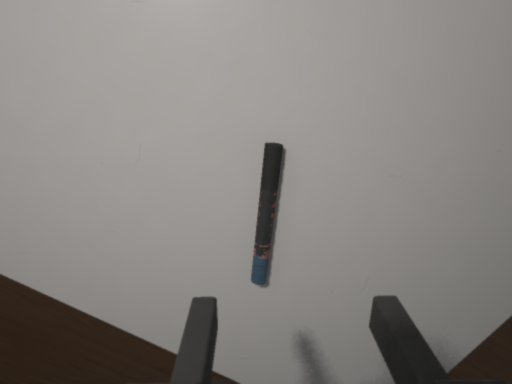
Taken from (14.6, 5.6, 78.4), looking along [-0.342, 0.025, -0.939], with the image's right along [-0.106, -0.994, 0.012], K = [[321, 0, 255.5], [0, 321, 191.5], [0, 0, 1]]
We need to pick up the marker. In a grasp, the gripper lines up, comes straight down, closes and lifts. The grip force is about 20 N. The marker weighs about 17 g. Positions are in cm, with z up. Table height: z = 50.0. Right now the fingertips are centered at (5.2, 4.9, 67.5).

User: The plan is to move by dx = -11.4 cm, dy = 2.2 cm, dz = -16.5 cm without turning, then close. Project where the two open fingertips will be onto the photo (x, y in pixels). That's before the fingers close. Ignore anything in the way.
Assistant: (229, 291) and (291, 291)

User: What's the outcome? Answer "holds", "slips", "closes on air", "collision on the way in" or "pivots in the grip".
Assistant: closes on air

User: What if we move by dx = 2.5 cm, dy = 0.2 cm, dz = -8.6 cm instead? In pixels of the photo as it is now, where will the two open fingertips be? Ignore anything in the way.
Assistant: (222, 188) and (321, 188)

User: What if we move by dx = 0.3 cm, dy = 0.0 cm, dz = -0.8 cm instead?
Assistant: (218, 292) and (363, 291)
